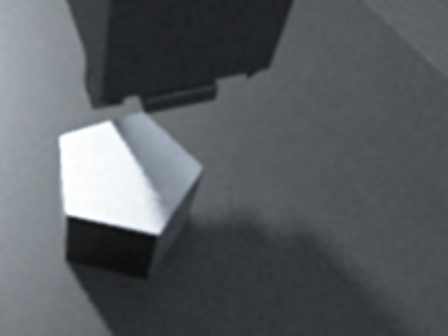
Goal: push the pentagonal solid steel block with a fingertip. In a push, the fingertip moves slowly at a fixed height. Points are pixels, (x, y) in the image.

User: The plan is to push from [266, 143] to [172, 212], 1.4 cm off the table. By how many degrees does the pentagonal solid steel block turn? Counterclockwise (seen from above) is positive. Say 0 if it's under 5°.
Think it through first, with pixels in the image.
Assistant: In the image, it goes mostly left.
The center of mass is at [122, 198].
The push's line passes below the center of mass.
Pushing left, below the center of mass, turns it clockwise.
Answer: -23
